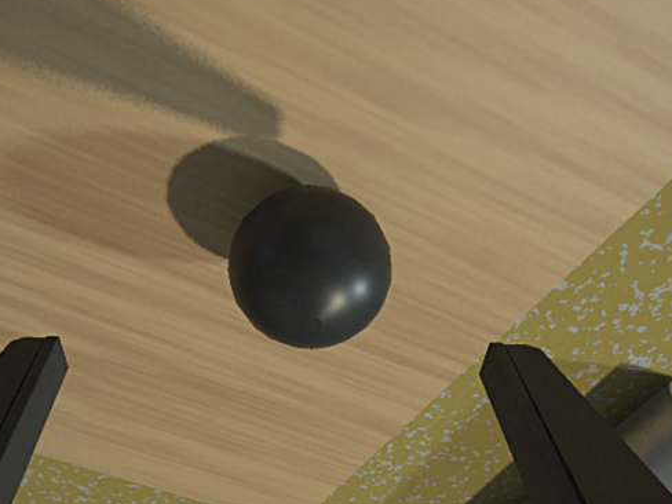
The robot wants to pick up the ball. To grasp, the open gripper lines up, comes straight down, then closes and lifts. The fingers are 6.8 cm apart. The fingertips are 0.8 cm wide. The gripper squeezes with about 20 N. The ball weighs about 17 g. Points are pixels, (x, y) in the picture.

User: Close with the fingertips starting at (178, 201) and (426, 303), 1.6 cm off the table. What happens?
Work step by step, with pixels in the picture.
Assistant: Way in: clear.
The fingers overlap it by 2.2 cm from their tips.
Width at the pads: 3.7 cm
Once gripped, the pads press on it head-on.
Weight: about 17 g
Center of mass: (308, 266), 0.1 cm horizontally from the middle of where it's gripped
The pads can hold that.
Answer: It's held firmly, and lifts cleanly.
